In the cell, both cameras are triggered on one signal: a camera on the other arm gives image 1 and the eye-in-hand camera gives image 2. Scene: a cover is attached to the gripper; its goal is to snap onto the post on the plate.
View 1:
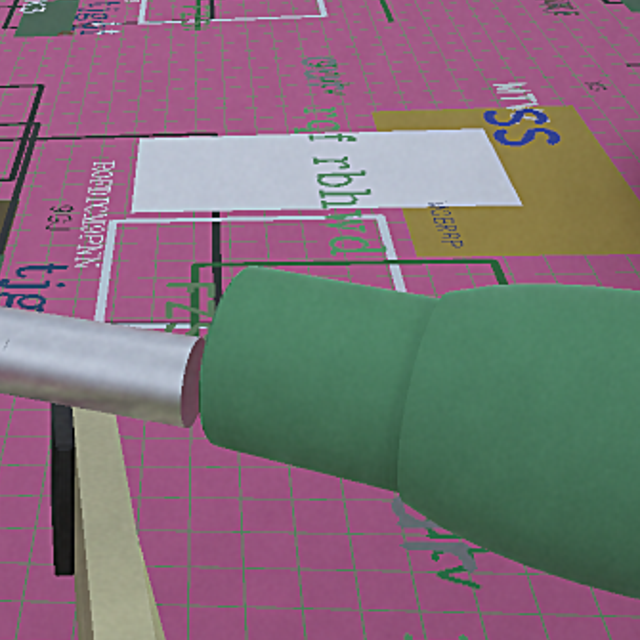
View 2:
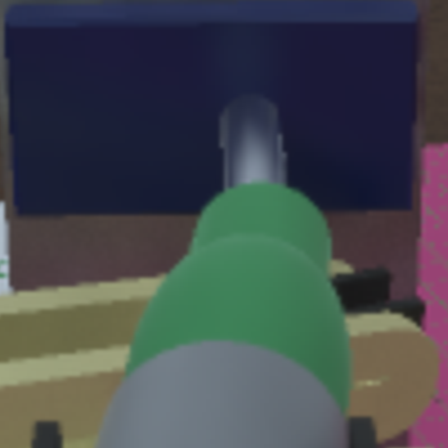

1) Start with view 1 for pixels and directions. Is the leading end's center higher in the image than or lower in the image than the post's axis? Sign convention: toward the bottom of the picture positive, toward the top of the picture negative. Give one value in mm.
-3

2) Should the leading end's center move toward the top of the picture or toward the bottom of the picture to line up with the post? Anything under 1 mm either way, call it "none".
down

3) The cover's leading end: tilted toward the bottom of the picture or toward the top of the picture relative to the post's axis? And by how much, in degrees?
up, 3 degrees

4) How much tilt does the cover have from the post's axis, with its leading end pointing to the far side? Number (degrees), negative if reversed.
+6

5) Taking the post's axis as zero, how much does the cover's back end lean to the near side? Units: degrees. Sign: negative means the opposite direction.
+6

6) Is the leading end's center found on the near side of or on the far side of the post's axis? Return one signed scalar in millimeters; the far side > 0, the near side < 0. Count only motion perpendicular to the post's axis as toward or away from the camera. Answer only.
-2

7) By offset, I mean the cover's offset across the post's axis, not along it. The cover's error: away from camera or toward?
Toward the camera.
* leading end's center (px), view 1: [234, 355]
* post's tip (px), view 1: [194, 382]
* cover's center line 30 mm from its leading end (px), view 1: [601, 435]
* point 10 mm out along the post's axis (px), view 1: [304, 401]
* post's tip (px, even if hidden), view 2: [262, 260]
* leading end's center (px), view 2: [262, 244]
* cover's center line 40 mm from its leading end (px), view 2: [232, 412]
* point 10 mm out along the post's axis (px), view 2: [266, 297]
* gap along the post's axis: 4 mm
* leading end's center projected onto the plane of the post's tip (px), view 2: [261, 231]
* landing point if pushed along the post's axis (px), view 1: [193, 348]

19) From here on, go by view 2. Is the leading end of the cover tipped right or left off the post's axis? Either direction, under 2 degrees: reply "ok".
right

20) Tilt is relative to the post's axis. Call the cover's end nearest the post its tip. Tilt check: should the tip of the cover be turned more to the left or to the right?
left
